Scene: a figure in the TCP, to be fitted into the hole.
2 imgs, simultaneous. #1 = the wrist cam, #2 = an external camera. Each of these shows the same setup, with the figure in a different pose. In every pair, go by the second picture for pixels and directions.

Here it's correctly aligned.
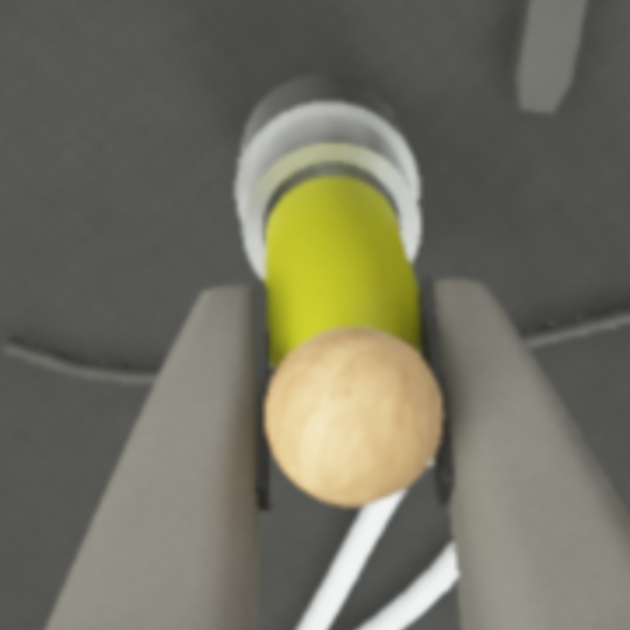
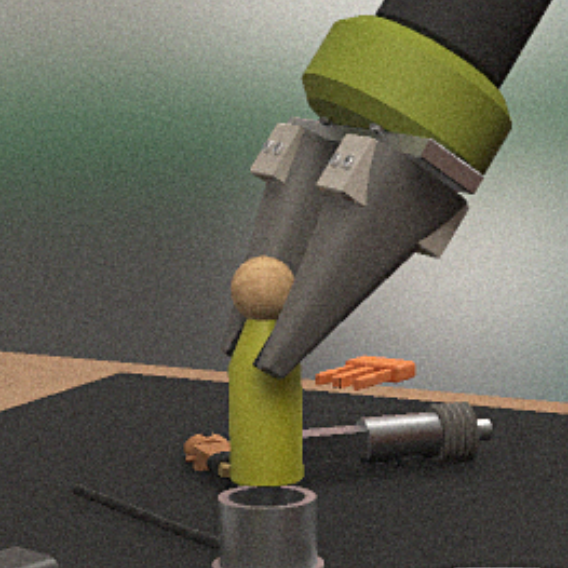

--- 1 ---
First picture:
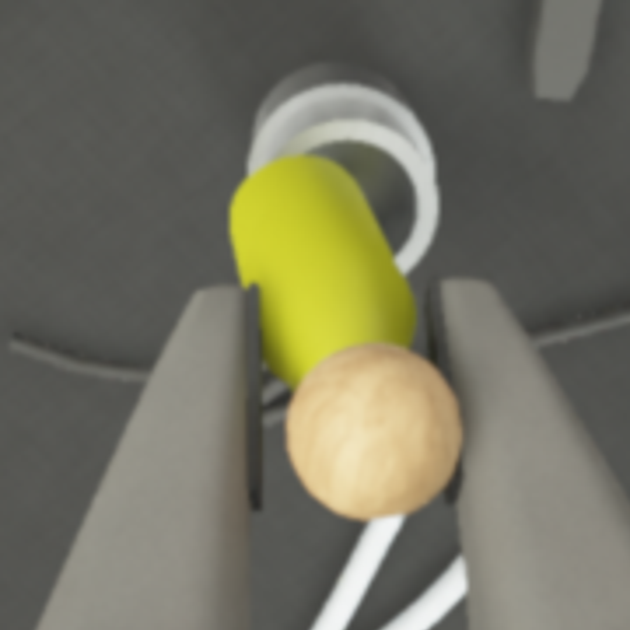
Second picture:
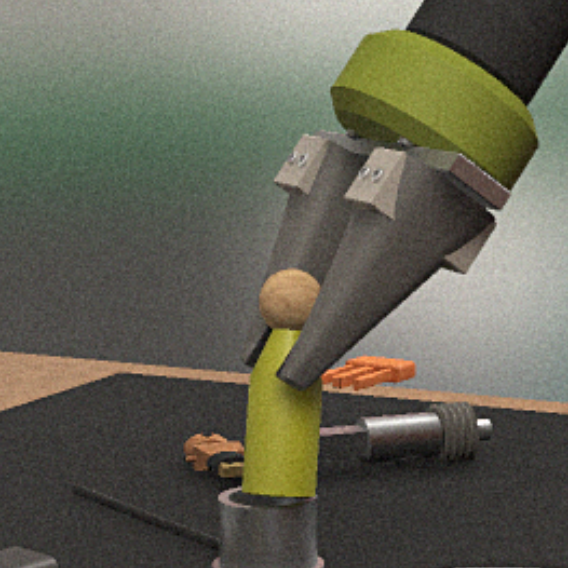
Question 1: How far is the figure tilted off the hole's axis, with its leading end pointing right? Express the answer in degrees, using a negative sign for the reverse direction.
-5
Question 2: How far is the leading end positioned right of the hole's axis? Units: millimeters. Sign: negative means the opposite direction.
+3
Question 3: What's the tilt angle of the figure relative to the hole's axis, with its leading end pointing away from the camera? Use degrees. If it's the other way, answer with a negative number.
-11
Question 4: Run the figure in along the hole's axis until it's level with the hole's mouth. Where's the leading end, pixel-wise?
[278, 502]

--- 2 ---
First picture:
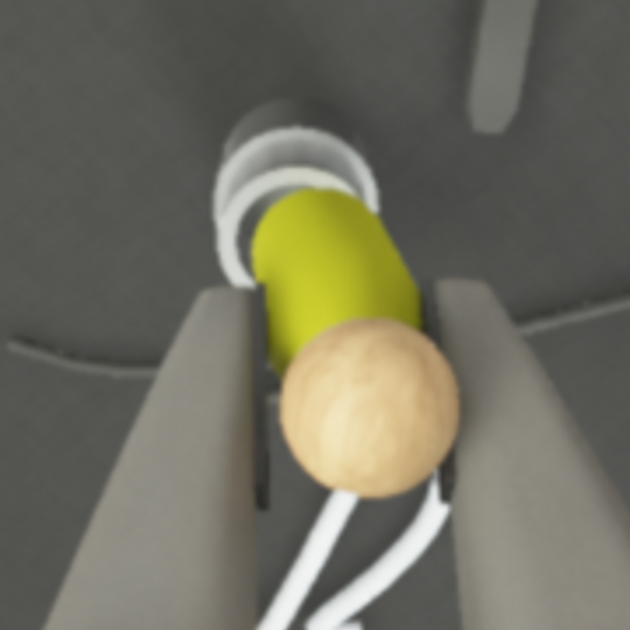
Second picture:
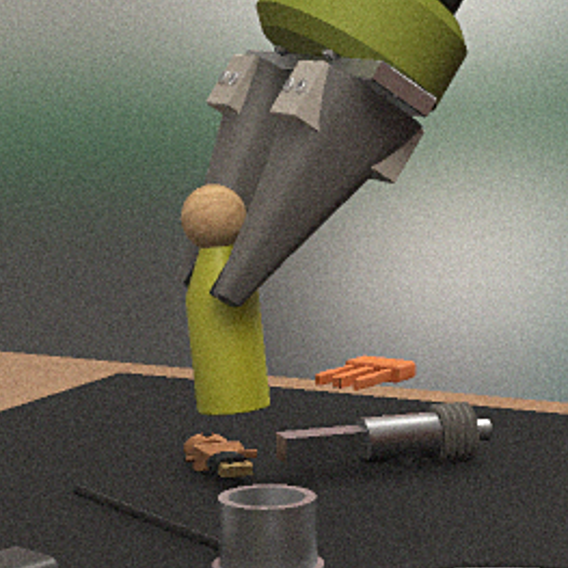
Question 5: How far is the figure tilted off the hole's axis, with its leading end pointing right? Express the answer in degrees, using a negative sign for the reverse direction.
+5
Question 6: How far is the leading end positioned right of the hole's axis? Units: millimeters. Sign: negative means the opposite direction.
-9
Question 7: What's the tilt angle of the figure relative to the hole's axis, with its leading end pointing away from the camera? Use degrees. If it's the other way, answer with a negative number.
-2
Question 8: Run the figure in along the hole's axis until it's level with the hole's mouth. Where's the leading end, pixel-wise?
[235, 496]

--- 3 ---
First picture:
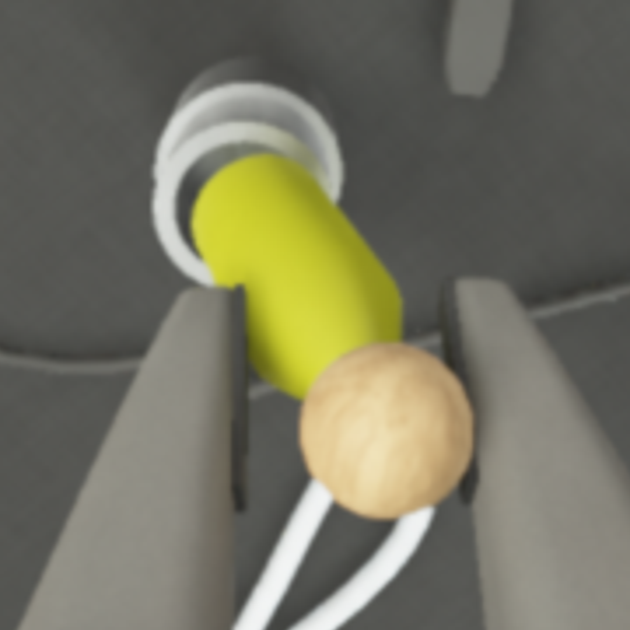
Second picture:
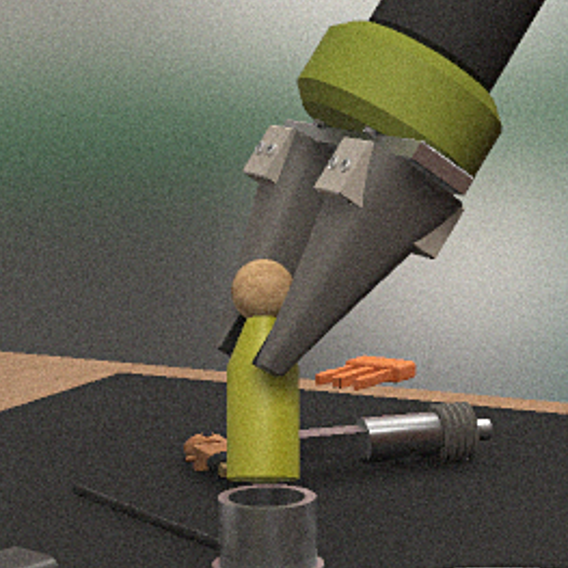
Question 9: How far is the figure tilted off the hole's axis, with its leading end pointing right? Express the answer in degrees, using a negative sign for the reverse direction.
-1
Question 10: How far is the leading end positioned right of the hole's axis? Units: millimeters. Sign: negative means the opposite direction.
-1
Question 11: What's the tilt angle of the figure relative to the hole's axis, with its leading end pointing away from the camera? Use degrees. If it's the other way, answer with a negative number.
-18
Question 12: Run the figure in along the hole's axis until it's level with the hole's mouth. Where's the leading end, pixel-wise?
[262, 494]
